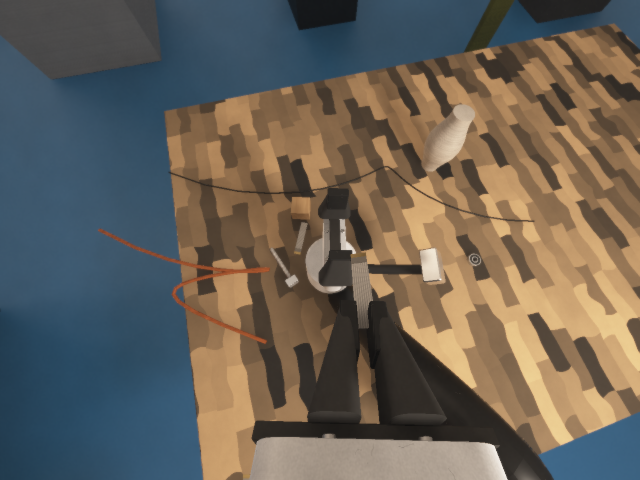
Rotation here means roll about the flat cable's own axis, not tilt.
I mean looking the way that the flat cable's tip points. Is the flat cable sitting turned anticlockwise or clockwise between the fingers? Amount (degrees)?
13° anticlockwise
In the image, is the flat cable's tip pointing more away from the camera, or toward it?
away
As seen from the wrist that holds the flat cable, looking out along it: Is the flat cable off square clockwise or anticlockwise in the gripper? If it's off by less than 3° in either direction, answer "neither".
anticlockwise
